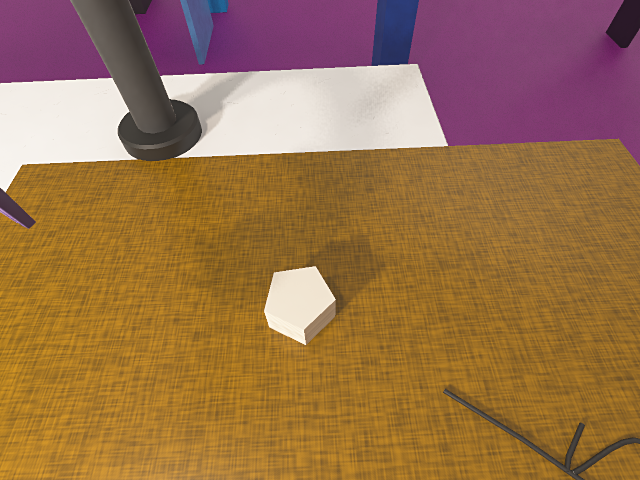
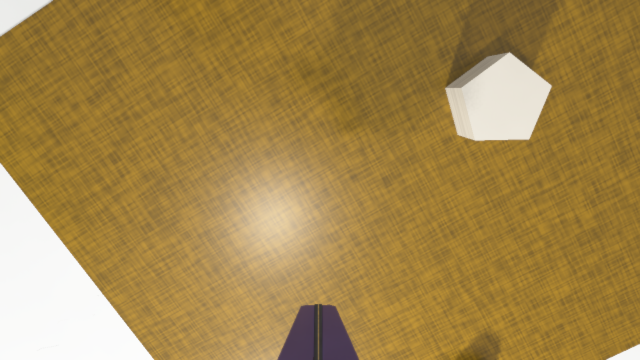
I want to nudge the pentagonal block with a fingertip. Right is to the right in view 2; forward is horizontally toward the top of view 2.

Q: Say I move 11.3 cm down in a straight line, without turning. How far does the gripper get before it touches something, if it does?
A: All the way
